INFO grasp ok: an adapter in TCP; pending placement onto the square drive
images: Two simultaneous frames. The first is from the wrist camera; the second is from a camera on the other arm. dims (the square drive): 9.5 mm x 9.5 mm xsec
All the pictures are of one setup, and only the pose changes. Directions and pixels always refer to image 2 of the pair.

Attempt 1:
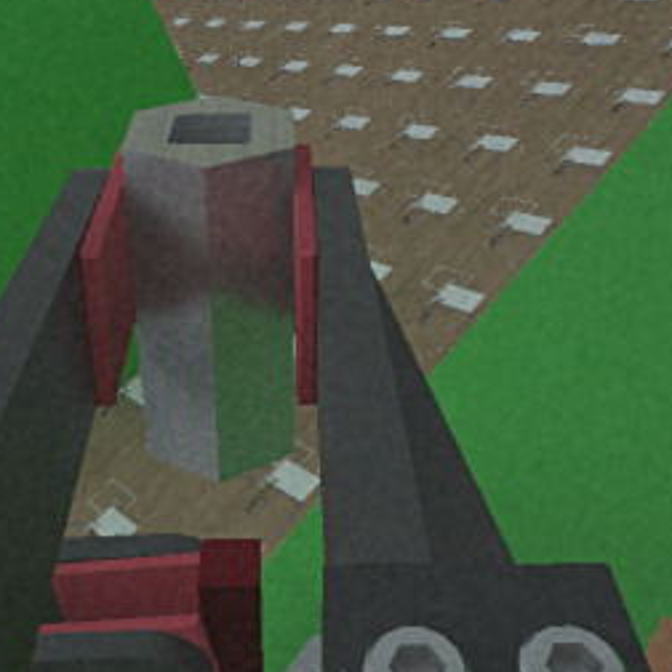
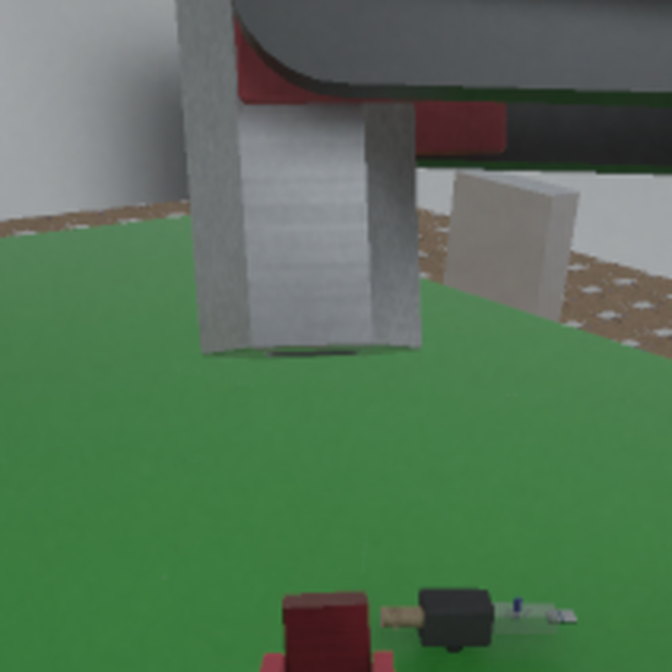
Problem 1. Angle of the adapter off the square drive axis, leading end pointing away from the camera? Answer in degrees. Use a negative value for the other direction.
0

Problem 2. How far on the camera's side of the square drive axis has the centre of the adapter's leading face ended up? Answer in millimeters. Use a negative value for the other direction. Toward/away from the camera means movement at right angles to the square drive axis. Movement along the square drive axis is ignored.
0.0

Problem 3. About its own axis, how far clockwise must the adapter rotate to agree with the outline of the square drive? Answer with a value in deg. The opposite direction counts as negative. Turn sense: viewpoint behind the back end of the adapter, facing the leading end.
0

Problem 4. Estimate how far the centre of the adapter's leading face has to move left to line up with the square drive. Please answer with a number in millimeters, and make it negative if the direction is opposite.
0.0

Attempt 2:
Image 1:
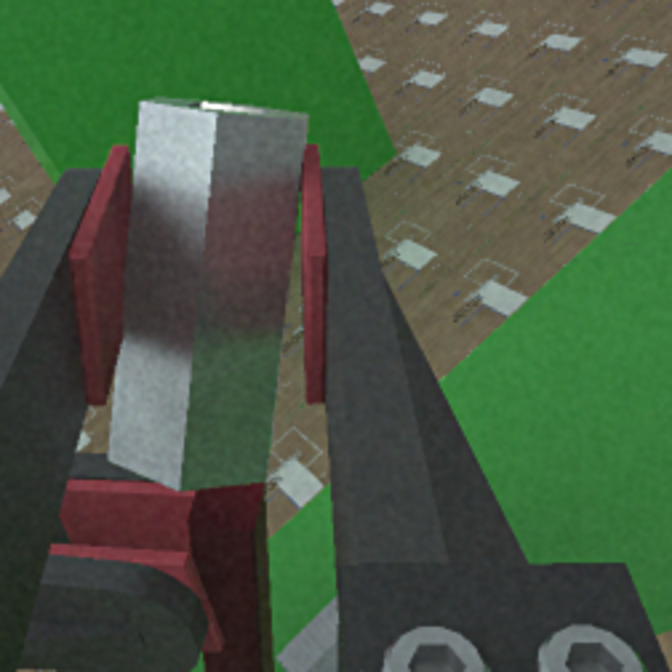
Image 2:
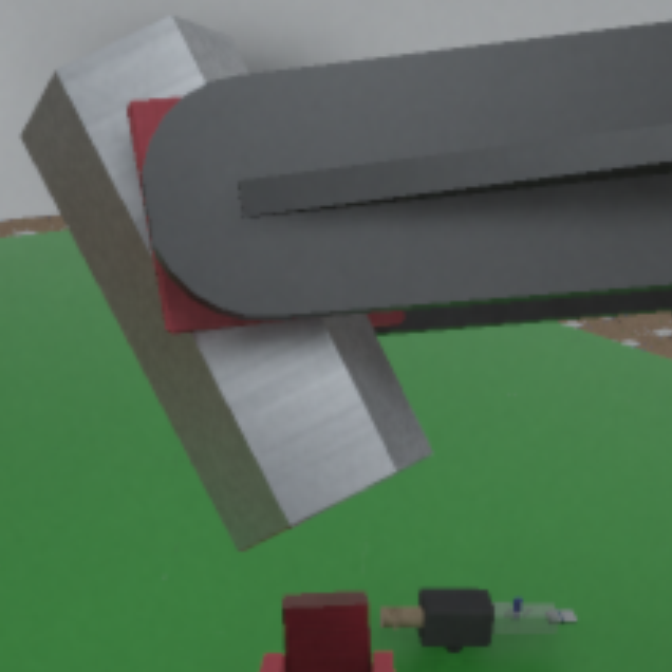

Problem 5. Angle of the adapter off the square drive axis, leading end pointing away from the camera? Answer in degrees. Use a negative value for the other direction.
-4

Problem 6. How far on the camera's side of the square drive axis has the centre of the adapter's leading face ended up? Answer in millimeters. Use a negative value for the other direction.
3.6

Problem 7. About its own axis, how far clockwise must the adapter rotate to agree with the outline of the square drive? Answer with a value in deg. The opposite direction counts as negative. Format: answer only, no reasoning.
4

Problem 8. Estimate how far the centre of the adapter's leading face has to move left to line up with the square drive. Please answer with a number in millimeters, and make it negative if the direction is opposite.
1.9

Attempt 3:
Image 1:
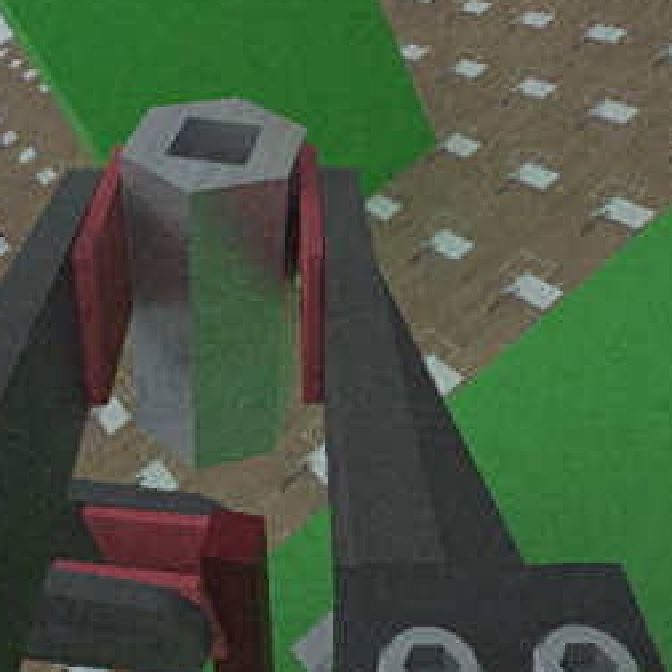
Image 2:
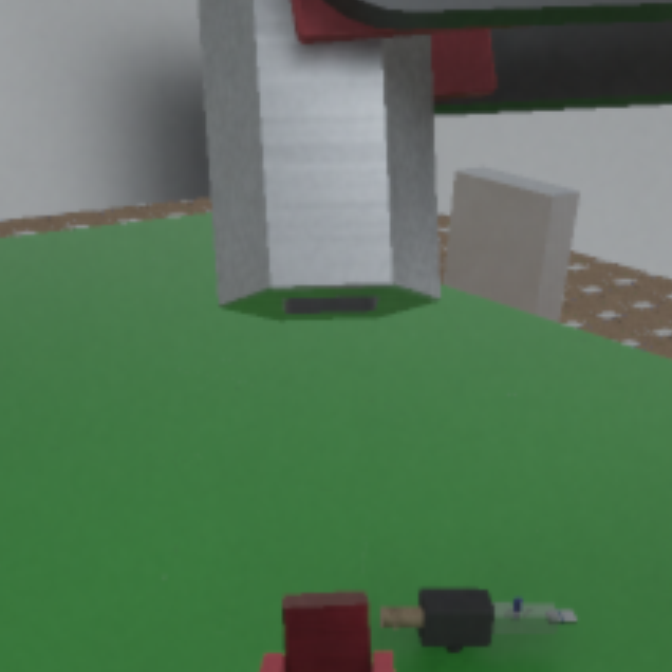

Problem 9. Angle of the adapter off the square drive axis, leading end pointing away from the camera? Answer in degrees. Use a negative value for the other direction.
-4

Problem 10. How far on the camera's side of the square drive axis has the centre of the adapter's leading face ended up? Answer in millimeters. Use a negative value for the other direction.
-0.1

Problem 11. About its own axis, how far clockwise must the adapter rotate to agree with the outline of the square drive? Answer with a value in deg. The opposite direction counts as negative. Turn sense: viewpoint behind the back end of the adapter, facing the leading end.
0

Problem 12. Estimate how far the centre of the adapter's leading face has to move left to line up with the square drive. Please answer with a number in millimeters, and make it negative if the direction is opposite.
2.2

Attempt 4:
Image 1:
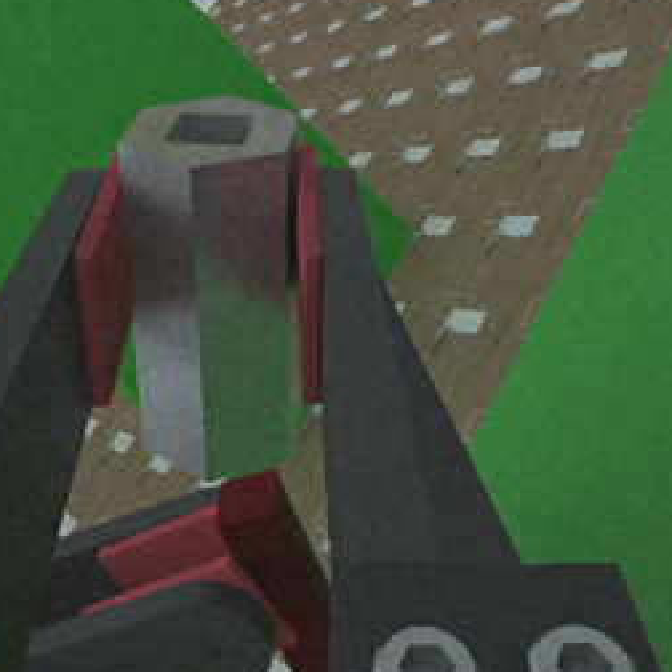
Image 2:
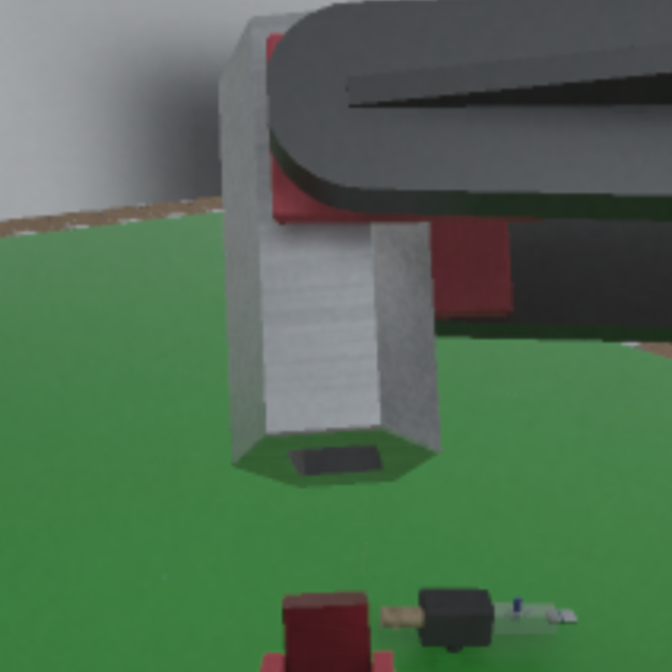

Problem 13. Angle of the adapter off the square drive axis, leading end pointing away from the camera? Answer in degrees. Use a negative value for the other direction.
-19

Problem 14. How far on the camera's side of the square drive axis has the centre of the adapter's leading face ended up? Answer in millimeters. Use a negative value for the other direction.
-2.3

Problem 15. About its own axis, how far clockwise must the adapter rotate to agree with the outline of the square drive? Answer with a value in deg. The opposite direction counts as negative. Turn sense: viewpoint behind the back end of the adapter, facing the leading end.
-8

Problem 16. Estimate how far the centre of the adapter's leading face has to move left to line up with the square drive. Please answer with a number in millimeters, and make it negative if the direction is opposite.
2.0
